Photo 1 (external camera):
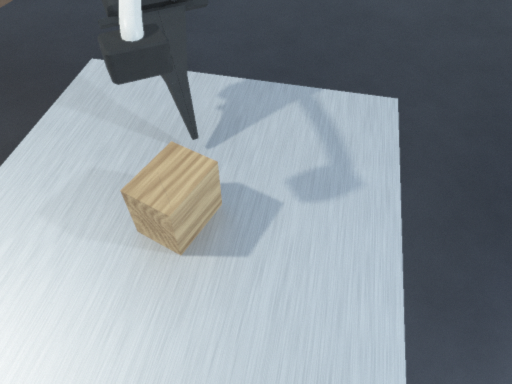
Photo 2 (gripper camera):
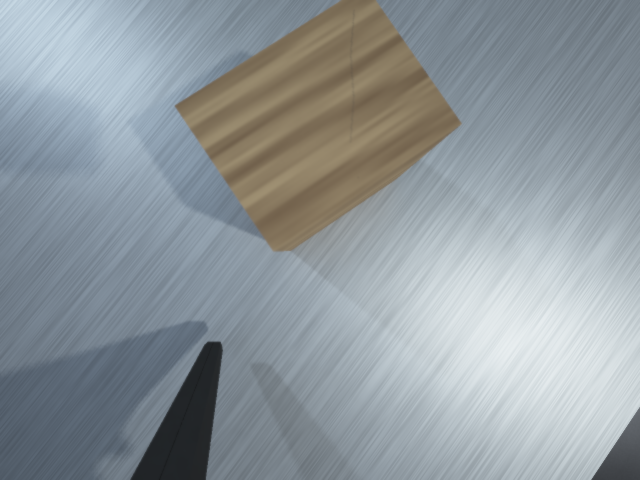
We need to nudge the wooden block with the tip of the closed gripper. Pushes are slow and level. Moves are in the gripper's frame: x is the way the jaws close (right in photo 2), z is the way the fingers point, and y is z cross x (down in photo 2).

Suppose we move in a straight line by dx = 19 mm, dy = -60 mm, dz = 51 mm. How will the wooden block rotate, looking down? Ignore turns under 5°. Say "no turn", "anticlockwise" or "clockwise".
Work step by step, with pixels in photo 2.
The push goes from (215, 343) to (262, 157).
In photo 2, it goes mostly up.
The center of mass is at (318, 153). Projected to the push's height, it's at (317, 166).
The push's line passes left of the center of mass.
Pushing up, left of the center of mass, turns it clockwise.
Answer: clockwise

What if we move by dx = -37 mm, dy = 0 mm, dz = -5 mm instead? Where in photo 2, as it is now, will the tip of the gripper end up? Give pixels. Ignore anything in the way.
(116, 354)
